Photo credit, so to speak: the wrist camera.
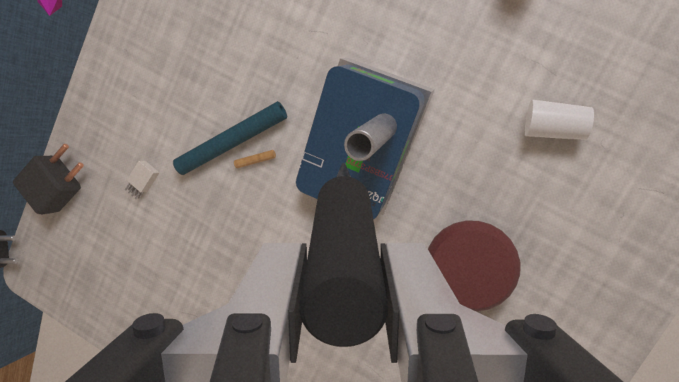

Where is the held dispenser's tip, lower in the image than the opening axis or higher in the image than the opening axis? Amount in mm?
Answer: lower, 2 mm
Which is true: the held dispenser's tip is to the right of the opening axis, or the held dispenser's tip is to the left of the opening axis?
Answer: right
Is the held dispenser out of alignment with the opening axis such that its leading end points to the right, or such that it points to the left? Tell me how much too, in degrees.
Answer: left, 17°
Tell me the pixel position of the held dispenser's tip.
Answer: (343, 165)
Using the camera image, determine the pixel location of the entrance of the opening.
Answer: (359, 145)
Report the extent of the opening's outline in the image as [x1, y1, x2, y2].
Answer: [346, 133, 371, 158]
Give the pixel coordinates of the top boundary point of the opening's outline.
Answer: (359, 133)
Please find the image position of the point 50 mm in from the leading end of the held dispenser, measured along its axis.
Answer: (343, 205)
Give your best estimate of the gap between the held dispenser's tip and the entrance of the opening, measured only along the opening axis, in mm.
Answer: 29 mm
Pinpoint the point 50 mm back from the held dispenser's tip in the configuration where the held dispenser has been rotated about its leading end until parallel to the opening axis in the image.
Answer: (297, 203)
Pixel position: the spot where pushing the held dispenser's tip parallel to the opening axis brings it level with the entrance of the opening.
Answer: (361, 150)
